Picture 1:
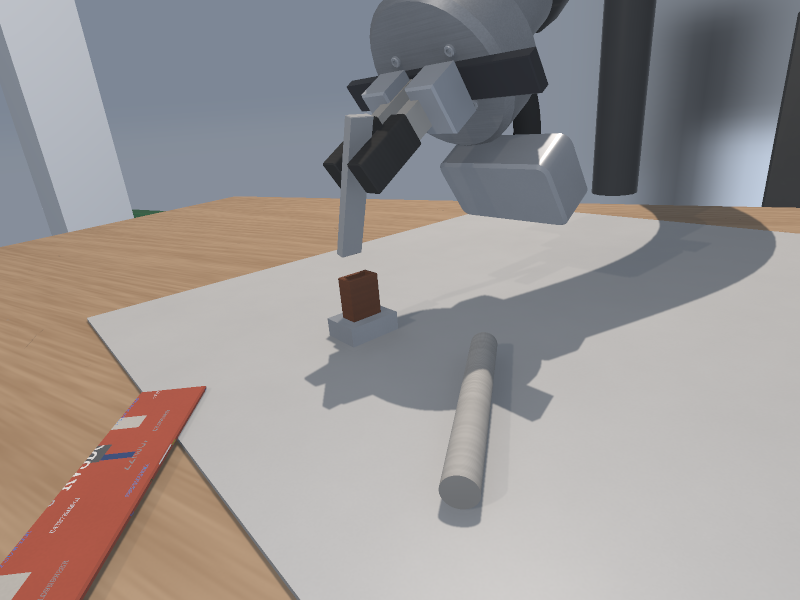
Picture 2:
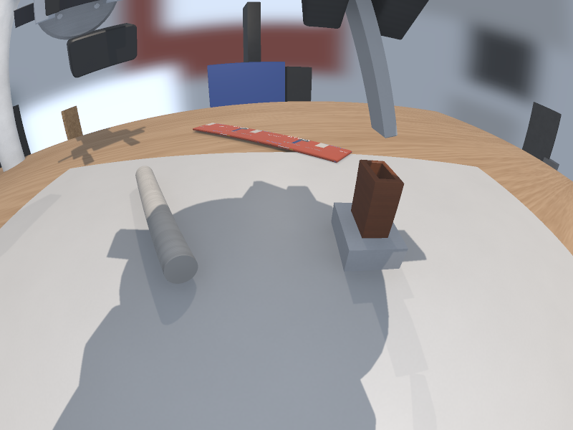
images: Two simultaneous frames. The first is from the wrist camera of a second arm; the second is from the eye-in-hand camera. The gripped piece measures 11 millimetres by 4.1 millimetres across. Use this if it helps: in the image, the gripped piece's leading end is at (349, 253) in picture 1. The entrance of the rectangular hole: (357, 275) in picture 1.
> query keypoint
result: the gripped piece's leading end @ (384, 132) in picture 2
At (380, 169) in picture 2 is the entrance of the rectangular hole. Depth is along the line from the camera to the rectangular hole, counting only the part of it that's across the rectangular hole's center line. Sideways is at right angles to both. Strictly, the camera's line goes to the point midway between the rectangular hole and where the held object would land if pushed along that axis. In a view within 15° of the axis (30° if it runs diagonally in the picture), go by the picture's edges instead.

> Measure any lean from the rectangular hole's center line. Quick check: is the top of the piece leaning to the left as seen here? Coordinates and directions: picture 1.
No.
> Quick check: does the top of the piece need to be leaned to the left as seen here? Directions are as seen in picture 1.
Yes.
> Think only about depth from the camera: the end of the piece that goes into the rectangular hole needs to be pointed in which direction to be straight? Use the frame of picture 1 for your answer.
Toward the camera
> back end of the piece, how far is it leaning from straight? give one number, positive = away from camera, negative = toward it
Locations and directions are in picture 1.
-14°
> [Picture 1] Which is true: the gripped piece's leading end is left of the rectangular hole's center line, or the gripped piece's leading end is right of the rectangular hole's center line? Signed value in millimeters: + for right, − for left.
-3
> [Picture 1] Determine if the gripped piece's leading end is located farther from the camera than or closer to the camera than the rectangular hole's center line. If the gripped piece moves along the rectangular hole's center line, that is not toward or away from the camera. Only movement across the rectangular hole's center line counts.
Closer
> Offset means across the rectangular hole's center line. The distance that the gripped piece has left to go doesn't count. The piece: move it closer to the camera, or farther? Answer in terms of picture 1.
Farther
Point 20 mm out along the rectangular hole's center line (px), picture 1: (352, 234)
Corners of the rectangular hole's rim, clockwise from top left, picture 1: (343, 277), (364, 270), (371, 272), (350, 279)
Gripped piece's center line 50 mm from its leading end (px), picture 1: (357, 145)
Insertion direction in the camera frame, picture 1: [0.08, 0.93, 0.35]
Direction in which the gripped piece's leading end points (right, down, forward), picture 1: [-0.12, 0.83, 0.54]
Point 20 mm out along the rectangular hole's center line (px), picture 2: (391, 106)
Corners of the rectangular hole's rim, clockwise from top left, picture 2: (366, 161), (381, 162), (396, 179), (379, 178)
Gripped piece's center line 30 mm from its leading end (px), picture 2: (365, 33)
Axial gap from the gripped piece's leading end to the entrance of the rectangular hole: 11 mm
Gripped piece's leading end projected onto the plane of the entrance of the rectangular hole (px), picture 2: (378, 165)
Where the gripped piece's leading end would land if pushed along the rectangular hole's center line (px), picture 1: (352, 276)
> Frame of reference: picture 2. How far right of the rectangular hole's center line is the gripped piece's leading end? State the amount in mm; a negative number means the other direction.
-1
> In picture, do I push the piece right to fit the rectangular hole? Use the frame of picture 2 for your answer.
Yes
